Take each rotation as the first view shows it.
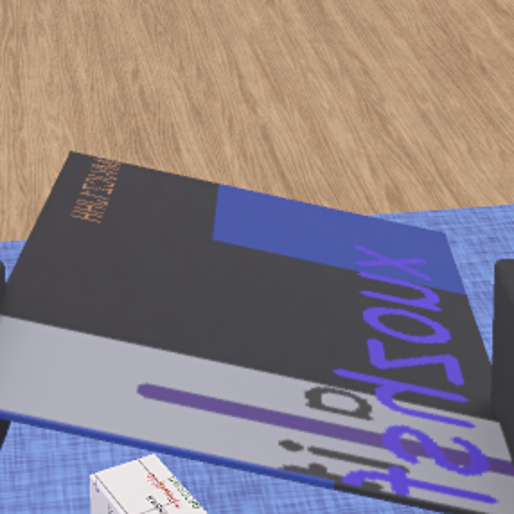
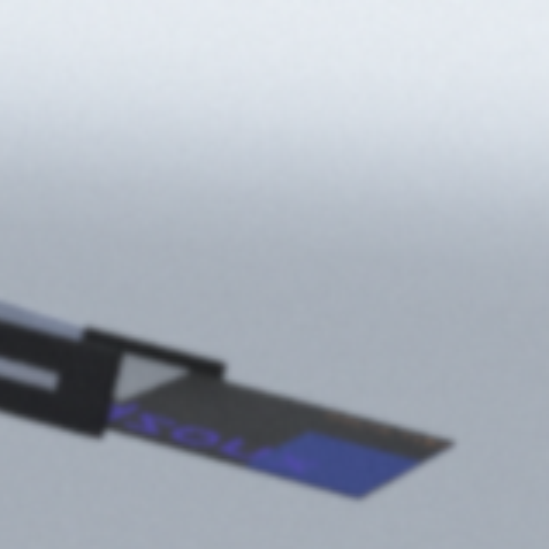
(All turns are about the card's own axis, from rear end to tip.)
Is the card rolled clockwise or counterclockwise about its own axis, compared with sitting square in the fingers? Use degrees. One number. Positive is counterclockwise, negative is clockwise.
-13
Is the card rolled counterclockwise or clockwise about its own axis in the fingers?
Clockwise
